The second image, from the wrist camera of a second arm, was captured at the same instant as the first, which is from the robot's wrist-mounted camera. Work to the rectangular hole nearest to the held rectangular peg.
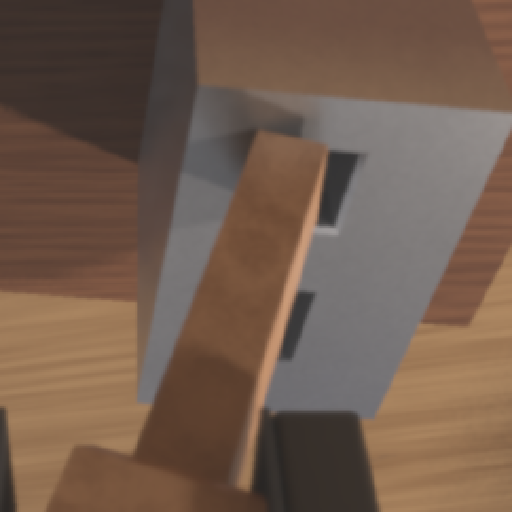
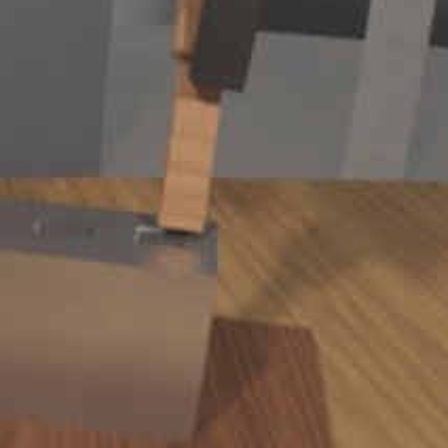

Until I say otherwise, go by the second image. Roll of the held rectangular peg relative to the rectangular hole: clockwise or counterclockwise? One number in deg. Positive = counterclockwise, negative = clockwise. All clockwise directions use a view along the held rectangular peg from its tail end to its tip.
6.2
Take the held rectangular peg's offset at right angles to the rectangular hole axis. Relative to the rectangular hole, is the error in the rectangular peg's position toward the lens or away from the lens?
Away from the lens
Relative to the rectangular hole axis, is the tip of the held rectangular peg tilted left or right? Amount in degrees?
1.3° left
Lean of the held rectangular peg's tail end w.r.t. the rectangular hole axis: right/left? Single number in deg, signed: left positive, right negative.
-1.3
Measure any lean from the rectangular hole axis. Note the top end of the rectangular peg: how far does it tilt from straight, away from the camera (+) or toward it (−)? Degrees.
18.4°
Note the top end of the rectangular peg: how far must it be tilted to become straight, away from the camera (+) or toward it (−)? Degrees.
-18.4°
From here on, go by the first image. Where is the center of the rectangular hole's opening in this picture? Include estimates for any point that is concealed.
(309, 192)
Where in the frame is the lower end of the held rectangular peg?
(288, 173)
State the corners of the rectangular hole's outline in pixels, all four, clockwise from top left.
(282, 150), (361, 156), (334, 231), (261, 225)
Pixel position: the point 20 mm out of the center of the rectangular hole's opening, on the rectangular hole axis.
(338, 367)
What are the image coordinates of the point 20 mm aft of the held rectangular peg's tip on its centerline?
(235, 332)
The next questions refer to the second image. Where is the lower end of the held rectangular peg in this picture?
(179, 228)
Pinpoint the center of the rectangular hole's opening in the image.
(162, 237)
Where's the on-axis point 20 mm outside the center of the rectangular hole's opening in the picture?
(172, 148)
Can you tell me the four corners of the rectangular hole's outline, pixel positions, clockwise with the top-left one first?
(139, 227), (186, 233), (185, 247), (136, 241)
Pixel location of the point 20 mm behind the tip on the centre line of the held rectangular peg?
(191, 136)
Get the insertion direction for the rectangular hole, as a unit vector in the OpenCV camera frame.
[-0.07, 0.88, 0.47]
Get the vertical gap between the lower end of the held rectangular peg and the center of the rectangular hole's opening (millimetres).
1.3
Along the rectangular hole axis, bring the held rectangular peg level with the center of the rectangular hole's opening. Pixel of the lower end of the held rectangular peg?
(178, 233)
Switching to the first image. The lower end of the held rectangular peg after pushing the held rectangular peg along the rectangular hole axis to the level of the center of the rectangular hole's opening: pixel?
(287, 164)
